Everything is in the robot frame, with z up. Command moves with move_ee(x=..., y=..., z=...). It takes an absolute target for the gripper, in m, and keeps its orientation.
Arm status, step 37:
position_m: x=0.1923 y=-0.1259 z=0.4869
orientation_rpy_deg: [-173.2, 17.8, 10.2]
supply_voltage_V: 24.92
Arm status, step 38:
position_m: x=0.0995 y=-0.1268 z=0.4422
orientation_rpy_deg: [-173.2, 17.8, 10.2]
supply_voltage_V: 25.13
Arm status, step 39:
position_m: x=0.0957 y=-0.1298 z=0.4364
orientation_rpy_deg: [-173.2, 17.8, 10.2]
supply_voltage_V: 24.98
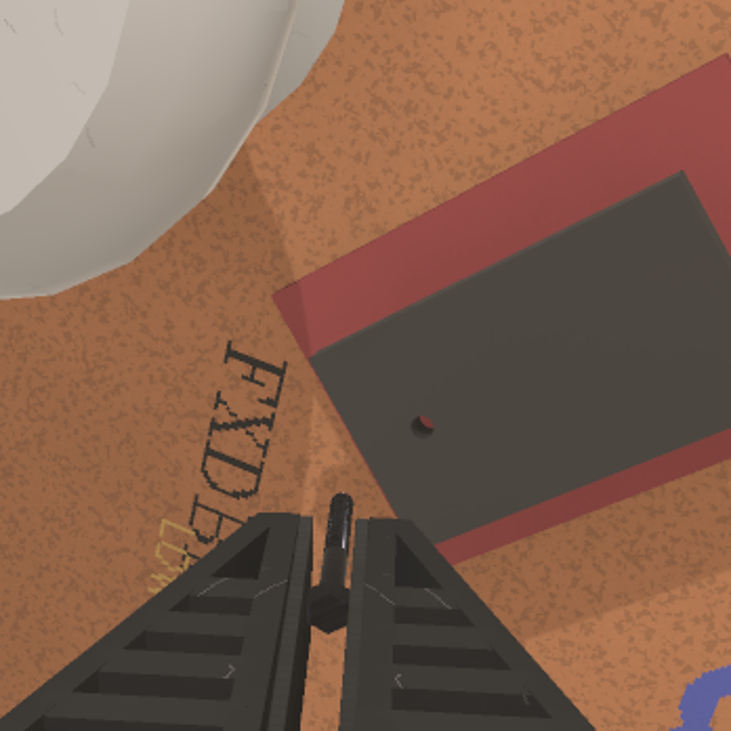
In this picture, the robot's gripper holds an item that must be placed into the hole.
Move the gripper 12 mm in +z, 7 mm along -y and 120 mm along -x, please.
move_ee(x=-0.0243, y=-0.1368, z=0.4484)
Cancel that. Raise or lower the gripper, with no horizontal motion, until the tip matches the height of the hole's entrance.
move_ee(x=0.0957, y=-0.1298, z=0.4124)
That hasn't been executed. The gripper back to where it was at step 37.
move_ee(x=0.1923, y=-0.1259, z=0.4869)
